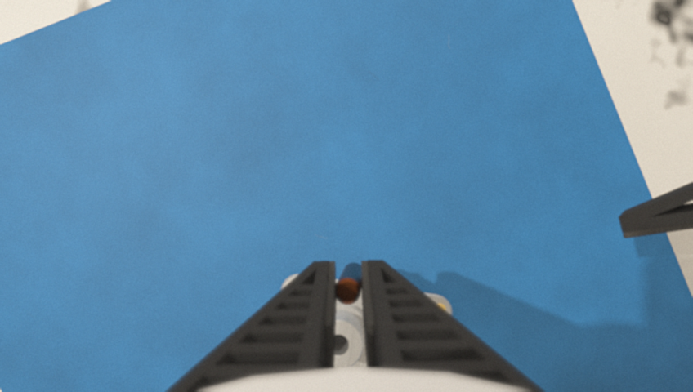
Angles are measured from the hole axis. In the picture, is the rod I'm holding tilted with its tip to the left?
No

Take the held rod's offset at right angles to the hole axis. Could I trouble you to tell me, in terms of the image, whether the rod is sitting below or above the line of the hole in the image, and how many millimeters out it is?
Above, 27.1 mm

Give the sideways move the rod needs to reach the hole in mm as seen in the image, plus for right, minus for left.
-5.5 mm
